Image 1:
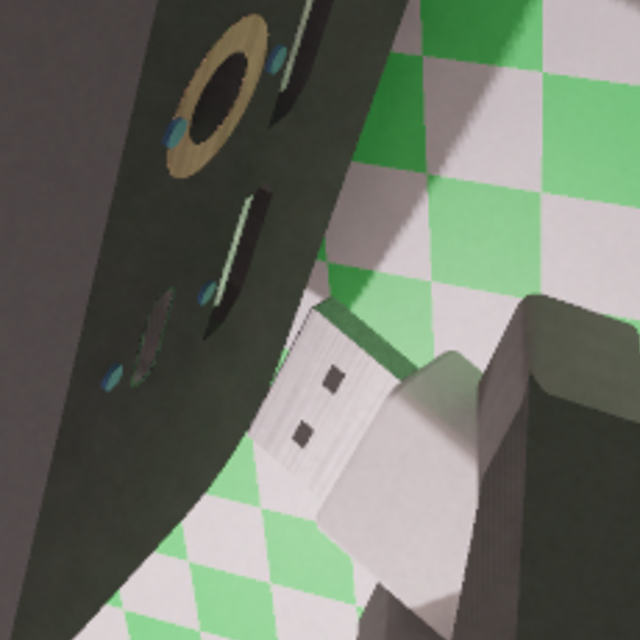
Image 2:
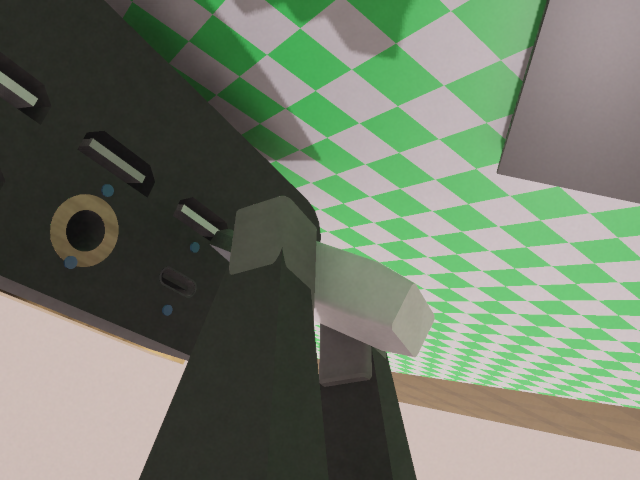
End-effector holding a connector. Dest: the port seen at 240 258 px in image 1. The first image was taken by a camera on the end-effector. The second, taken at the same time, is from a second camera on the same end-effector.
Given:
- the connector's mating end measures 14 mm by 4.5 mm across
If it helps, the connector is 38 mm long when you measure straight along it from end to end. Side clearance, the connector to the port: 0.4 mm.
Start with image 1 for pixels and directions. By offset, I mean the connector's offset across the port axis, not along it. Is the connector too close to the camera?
Yes.
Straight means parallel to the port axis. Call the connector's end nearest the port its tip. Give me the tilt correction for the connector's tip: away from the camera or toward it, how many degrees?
Toward the camera, 4°
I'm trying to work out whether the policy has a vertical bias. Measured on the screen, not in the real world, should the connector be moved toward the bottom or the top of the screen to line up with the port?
Top
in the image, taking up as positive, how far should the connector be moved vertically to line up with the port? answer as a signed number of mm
+4.8 mm
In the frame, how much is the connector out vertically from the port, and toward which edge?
4.8 mm, toward the bottom edge
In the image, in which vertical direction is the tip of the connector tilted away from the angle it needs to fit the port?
Up
